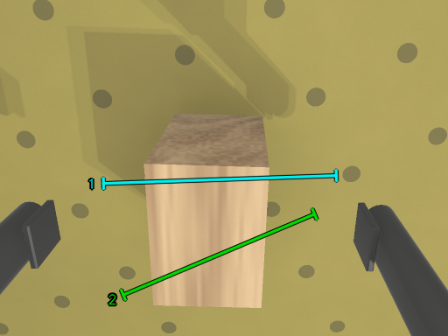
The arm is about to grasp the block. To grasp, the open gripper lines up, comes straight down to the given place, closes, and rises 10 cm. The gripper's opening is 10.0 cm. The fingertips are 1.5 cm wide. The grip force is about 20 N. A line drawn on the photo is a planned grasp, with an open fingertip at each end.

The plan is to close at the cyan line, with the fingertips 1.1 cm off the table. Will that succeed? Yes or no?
Yes
